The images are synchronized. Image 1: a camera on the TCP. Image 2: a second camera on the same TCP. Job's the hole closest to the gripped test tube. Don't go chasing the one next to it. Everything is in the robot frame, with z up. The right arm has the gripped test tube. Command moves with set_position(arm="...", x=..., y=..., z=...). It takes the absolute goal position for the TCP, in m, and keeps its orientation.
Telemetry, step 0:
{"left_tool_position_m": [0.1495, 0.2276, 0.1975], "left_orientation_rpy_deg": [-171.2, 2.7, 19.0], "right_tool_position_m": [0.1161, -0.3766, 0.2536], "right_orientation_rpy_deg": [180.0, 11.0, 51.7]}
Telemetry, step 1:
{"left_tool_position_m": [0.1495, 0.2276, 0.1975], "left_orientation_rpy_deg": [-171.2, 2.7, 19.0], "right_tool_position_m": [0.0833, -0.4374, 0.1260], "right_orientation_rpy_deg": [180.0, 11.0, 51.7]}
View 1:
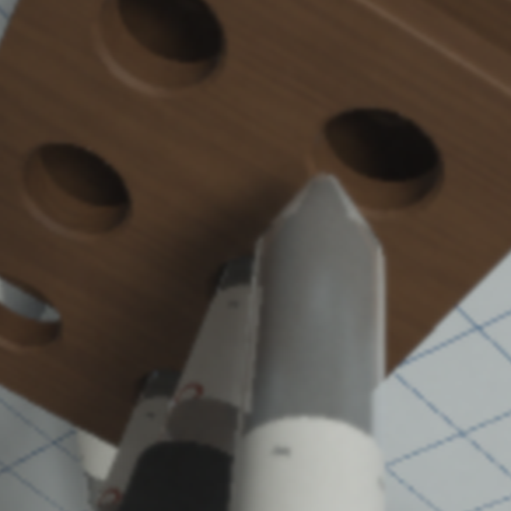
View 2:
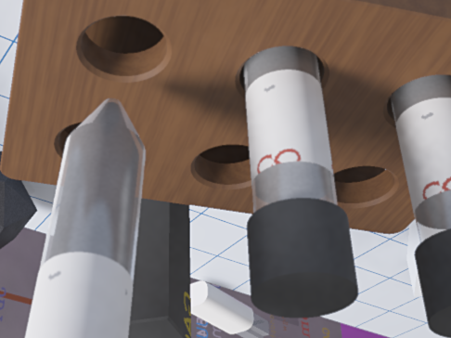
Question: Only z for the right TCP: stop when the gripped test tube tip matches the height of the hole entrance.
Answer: set_position(arm="right", x=0.0833, y=-0.4374, z=0.1165)

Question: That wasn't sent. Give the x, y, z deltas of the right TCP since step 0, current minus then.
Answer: [-0.0328, -0.0608, -0.1276]
